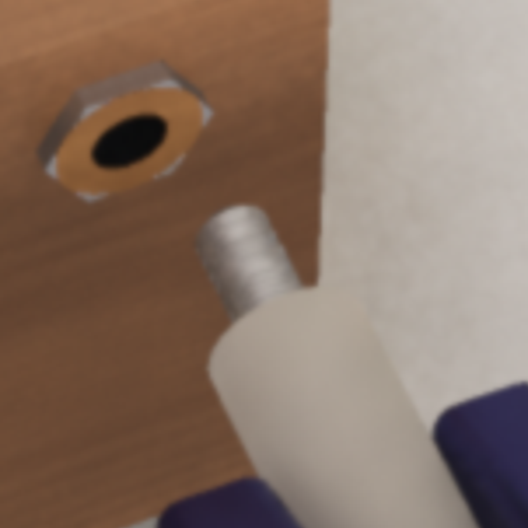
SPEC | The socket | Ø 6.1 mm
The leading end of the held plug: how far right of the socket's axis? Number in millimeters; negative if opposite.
3.3
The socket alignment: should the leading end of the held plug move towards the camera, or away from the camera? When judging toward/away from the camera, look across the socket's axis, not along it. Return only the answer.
Away
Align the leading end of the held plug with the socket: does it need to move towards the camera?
No
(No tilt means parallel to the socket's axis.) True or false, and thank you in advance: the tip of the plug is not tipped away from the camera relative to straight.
False
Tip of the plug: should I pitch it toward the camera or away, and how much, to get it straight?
Toward, 2°
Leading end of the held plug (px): [226, 223]
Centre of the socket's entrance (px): [129, 141]
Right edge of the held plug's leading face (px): [250, 211]
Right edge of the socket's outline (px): [166, 121]
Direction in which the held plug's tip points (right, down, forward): [-0.41, -0.75, 0.52]
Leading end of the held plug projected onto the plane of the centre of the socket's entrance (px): [165, 110]
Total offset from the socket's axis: 3.6 mm
